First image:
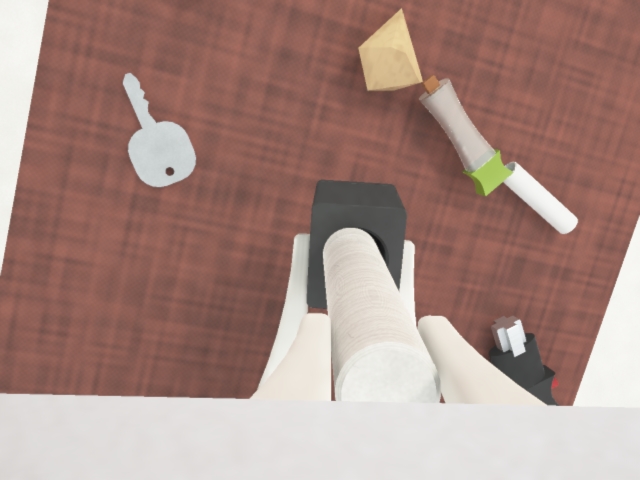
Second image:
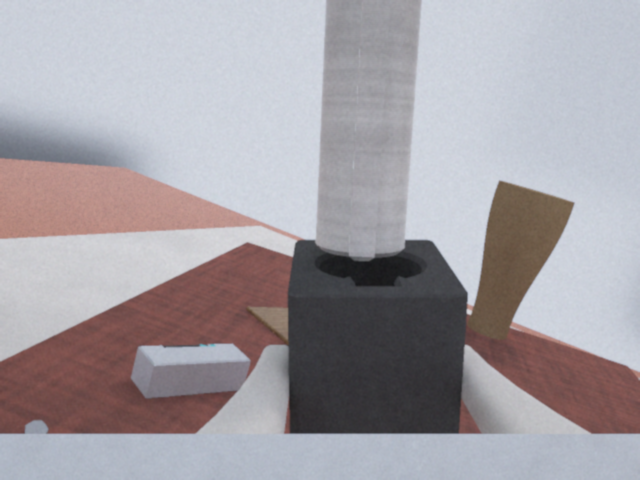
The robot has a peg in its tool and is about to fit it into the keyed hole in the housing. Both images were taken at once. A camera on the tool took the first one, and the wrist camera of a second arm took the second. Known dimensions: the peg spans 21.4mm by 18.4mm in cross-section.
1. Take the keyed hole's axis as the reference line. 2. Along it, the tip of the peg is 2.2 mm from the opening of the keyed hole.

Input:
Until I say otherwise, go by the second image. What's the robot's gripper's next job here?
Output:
Swing the peg's back end 2 degrees left and 4 degrees towards the camera, pivoting on its tip. Move the peg 2 mm right and 2 mm towards the camera. Then push it straight in.
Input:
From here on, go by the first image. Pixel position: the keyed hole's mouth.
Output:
(355, 259)
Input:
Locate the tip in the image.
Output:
(350, 253)
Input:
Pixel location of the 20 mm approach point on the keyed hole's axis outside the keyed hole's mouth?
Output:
(357, 279)
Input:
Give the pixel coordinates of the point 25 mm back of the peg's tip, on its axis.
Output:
(355, 273)
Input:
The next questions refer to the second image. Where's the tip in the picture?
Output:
(359, 248)
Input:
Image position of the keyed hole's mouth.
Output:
(370, 262)
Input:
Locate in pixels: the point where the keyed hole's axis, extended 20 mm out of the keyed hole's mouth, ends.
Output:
(372, 165)
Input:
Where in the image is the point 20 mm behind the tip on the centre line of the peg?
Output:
(365, 151)
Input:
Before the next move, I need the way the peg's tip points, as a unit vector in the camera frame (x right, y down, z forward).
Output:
[-0.04, 0.98, 0.19]
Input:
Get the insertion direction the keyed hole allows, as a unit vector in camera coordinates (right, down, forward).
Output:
[0.00, 0.97, 0.26]
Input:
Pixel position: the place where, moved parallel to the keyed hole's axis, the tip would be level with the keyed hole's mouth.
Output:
(359, 259)
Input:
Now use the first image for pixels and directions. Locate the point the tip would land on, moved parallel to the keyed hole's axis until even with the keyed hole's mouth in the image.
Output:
(350, 251)
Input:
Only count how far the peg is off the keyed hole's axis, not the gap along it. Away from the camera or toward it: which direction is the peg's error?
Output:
Toward the camera.
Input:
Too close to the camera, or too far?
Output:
Too close.
